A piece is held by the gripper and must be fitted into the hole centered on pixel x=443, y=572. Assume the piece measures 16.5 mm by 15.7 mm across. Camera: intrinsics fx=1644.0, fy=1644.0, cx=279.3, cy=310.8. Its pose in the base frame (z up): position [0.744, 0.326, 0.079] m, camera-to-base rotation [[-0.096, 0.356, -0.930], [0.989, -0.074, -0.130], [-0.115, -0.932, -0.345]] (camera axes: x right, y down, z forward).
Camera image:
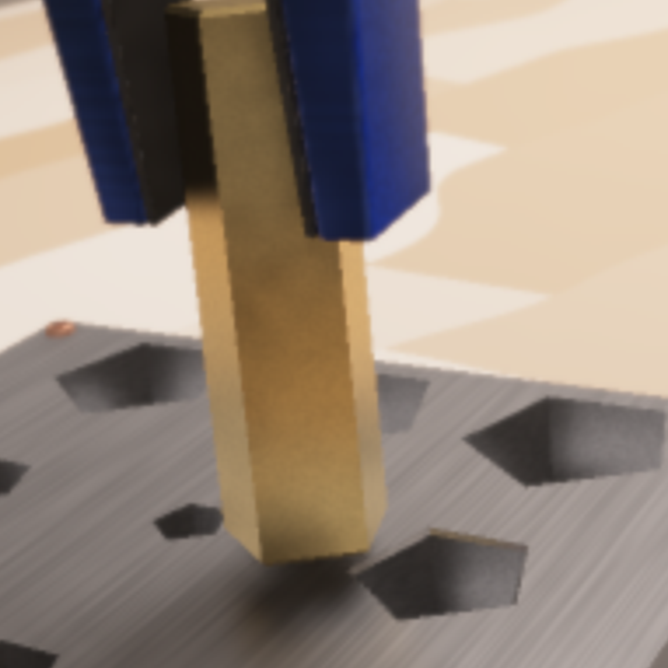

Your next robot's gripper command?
Swing the piece's upper end 4° toward the viewer, pivoting on its lower end. Move the piece 12.6 mm to the right and 4.5 mm toward the viewer. Then slide it straight in.

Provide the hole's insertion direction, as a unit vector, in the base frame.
[0.00, 0.00, -1.00]

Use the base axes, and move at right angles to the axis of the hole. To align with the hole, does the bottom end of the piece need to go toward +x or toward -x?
+x

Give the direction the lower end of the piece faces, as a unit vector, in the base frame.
[0.08, -0.01, -1.00]

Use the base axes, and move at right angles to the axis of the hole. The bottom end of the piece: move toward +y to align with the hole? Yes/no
yes

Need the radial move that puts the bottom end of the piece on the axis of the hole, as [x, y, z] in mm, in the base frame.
[3.3, 13.0, 0.0]
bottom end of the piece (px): [309, 533]
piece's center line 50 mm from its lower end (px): [255, 26]
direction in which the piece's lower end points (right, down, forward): [0.10, 0.96, 0.27]
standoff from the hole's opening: 3.3 mm
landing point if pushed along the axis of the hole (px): [312, 562]
